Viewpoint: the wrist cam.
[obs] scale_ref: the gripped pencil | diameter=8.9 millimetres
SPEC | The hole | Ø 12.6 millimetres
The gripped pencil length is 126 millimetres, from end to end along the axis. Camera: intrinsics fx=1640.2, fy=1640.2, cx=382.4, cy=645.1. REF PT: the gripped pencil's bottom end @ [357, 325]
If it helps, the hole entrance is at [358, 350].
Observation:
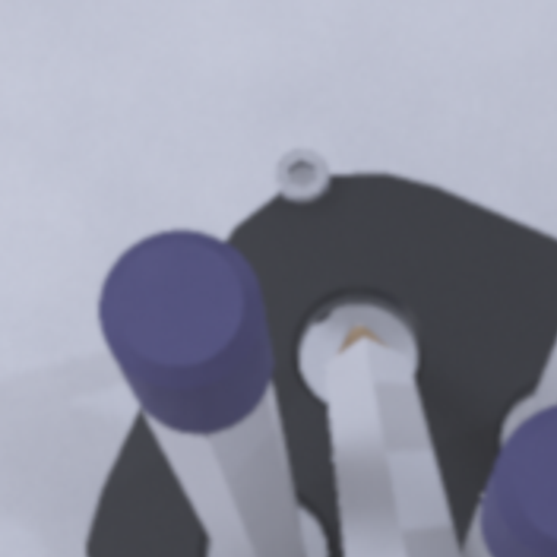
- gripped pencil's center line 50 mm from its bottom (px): [390, 503]
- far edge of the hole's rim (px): [358, 293]
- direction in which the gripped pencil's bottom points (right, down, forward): [-0.06, -0.45, 0.89]
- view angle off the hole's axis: 16°
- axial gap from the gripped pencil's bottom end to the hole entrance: 2.6 mm
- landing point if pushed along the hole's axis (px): [357, 332]

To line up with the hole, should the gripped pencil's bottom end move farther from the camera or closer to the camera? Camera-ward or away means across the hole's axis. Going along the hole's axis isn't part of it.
closer

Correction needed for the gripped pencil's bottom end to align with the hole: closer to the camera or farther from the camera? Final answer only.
closer

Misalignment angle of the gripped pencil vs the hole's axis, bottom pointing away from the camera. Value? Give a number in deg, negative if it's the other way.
33

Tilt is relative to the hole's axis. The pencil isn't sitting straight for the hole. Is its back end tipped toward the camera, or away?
Toward
